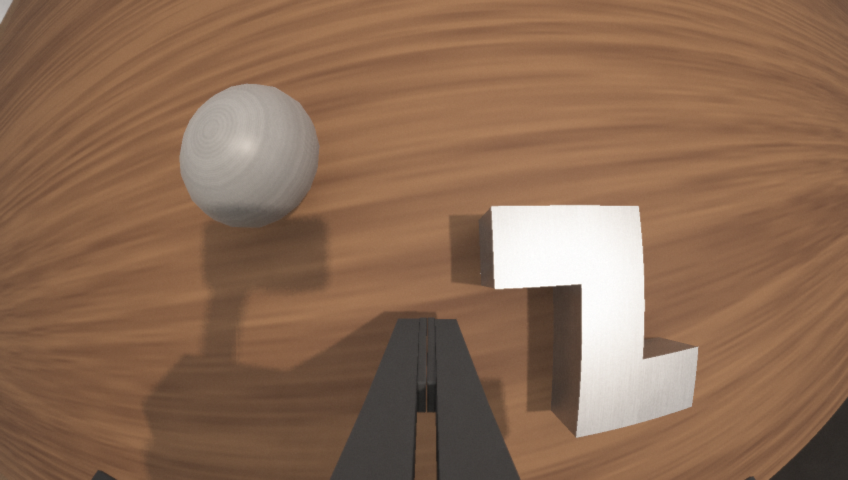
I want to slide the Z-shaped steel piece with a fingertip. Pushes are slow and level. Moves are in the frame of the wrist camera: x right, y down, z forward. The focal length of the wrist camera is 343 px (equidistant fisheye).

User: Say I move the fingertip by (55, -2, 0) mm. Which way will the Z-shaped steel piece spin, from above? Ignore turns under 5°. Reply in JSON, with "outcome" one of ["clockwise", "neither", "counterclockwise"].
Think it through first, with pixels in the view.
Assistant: The push goes from (427, 331) to (591, 317).
In the view, it goes mostly right.
The center of mass is at (596, 319).
The push's line passes through the center of mass.
Pushing right, through the center of mass, slides it with almost no turn.
Answer: {"outcome": "neither"}

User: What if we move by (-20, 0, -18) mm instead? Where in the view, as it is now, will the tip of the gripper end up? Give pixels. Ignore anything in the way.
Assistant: (352, 347)

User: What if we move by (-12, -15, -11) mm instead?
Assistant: (383, 290)
